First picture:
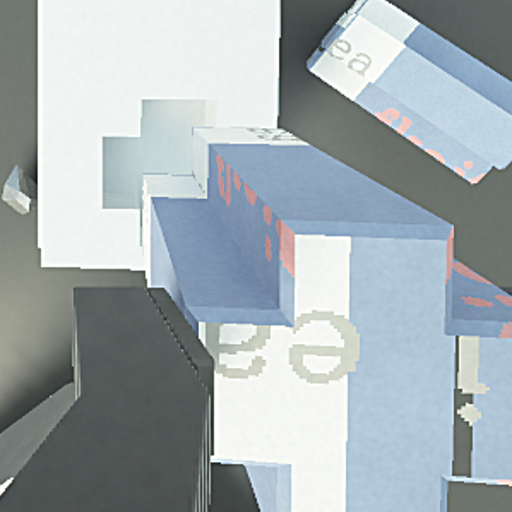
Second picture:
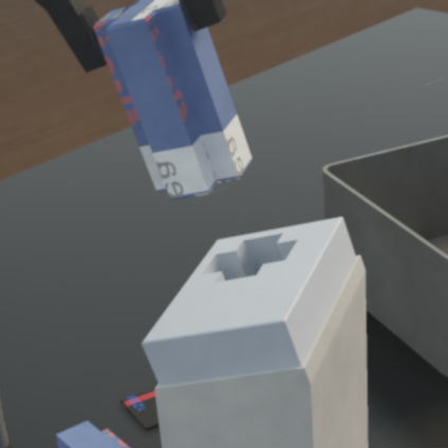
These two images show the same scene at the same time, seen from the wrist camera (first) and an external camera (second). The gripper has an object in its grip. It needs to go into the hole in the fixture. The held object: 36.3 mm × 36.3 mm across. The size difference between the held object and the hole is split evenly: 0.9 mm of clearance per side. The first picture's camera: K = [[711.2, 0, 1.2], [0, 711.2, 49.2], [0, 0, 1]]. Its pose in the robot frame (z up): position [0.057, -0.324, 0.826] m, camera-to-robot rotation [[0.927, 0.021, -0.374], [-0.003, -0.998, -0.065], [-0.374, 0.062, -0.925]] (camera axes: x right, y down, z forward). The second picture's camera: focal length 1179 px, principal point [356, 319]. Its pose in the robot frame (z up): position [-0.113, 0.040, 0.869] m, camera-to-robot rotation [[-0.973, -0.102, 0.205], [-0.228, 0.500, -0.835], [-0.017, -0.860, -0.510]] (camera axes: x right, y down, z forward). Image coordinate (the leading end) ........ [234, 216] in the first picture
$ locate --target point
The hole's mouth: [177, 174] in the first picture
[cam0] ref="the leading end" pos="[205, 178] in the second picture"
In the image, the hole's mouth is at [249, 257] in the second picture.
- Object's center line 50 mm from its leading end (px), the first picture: [308, 319]
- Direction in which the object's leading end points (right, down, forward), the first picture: [0.13, -0.04, 0.99]
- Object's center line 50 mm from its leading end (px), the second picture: [162, 59]
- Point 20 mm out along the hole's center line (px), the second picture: [233, 213]
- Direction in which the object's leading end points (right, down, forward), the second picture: [0.27, 0.84, 0.47]
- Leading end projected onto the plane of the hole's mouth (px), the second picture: [236, 259]
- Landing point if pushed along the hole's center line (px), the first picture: [201, 172]
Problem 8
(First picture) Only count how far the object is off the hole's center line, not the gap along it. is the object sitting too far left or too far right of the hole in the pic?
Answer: too far right
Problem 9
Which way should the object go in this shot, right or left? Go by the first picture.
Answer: It should go left.
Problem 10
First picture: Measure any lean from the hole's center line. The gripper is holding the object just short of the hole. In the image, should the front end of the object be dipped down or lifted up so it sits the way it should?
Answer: up
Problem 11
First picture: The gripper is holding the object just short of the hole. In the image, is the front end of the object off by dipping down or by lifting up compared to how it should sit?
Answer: down
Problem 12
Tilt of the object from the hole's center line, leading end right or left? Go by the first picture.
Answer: Right
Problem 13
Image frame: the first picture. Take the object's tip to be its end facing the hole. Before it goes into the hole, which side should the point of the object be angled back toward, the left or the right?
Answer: It should be angled back toward the left.
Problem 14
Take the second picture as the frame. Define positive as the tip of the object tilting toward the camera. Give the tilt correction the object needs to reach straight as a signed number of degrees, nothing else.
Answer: 2
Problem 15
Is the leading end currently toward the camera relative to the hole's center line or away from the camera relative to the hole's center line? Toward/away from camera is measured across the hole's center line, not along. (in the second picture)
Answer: Away
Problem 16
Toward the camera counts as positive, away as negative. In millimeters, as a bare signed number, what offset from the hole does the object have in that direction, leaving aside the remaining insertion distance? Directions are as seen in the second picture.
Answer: -2.2
